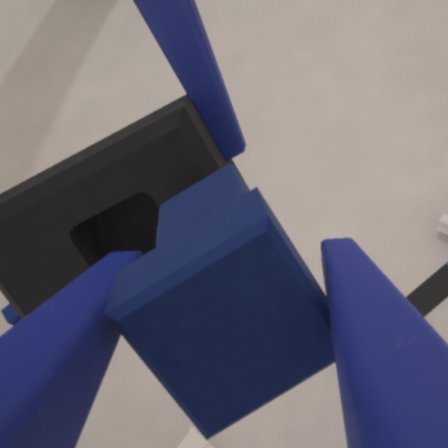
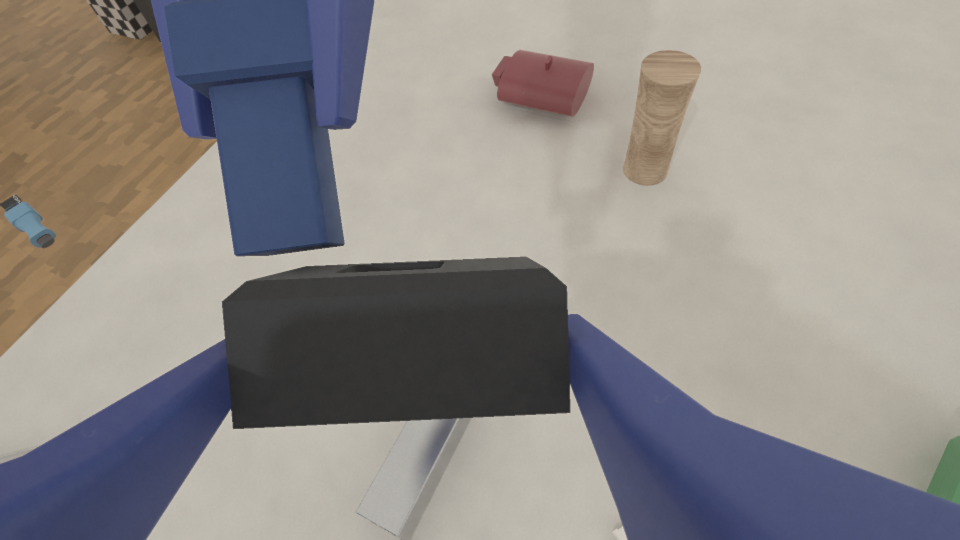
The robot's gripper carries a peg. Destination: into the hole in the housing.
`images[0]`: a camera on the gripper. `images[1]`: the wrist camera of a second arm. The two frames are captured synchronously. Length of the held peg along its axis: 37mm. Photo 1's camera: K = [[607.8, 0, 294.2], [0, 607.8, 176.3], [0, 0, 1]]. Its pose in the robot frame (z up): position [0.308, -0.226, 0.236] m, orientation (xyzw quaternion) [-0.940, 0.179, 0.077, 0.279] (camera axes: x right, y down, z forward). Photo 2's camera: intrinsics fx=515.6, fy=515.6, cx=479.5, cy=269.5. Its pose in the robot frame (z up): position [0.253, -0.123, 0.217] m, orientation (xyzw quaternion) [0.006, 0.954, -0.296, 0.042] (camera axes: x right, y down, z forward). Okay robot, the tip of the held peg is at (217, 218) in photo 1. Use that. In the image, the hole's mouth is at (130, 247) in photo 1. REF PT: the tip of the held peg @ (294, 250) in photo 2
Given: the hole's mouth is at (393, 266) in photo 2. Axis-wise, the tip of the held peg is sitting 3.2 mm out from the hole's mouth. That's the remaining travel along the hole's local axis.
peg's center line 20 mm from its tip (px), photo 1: (225, 270)
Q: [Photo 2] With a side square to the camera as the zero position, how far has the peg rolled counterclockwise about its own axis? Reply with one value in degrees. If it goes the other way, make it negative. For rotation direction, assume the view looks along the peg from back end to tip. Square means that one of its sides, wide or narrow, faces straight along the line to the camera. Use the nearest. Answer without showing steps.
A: -16
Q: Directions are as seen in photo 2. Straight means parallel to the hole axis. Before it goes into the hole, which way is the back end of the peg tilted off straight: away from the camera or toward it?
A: The back end is tilted 4° away from the camera.
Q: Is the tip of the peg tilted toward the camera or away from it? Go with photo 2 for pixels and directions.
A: toward
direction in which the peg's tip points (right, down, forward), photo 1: [-0.17, -0.28, 0.94]
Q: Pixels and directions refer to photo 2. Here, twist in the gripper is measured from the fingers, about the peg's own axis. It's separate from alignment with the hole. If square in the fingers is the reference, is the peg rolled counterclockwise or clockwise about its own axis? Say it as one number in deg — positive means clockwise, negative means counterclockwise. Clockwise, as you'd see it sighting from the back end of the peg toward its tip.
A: -26
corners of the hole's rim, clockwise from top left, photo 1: (64, 231), (146, 188), (194, 264), (115, 304)
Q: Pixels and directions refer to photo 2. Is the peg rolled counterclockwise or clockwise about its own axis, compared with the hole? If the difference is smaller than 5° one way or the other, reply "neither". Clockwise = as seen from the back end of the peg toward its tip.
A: neither
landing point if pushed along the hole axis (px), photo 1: (218, 211)
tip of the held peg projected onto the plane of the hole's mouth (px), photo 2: (295, 270)
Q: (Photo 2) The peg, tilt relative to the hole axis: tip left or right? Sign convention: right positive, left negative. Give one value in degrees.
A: 4
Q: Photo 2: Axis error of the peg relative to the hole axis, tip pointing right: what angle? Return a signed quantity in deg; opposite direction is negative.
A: 4
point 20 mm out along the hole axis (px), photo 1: (103, 304)
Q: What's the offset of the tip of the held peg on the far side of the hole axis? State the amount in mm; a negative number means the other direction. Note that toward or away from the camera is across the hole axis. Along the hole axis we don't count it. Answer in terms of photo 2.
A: 5.3
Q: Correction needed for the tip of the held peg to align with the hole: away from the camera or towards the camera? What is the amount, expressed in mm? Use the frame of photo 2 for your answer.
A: 5.3 mm towards
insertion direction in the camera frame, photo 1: [-0.07, -0.28, 0.96]
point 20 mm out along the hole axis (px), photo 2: (386, 140)
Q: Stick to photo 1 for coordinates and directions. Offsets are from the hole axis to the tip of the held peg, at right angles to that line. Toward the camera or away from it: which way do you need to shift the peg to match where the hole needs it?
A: Away
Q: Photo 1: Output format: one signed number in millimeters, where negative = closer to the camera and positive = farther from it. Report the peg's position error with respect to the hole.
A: -10.9
